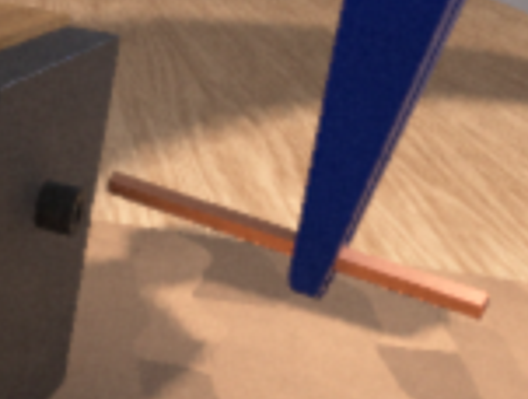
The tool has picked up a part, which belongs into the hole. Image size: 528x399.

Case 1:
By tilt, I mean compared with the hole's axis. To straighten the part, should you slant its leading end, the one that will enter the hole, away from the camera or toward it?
toward

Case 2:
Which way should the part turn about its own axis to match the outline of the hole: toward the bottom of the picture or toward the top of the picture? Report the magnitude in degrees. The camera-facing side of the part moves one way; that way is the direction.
Can't tell exactly from this view: somewhere between 14 degrees up and 46 degrees down. I'd look again from closer, or from another side.

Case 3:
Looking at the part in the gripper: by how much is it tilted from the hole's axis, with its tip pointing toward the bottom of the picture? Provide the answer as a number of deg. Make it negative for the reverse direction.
-6

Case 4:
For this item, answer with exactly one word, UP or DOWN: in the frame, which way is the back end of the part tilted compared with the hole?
DOWN

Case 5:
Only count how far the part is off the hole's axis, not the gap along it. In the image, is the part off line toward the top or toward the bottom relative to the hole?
Toward the top

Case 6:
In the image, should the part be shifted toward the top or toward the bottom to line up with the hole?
Toward the bottom

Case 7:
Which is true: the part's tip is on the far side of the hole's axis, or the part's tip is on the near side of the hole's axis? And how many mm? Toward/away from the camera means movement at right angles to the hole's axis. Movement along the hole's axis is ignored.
Hard to tell from this view: somewhere between 5.0 mm to the near side and 6.0 mm to the far side. I'd look again from closer, or from another side.

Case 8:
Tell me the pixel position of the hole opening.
[78, 212]

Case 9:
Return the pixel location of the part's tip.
[111, 182]

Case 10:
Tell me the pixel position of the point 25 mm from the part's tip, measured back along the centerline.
[263, 233]

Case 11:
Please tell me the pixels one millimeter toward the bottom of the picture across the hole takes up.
6.3

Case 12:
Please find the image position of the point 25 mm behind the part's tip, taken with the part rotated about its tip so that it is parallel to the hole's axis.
[272, 217]

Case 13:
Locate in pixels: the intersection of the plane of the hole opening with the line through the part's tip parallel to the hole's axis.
[84, 176]
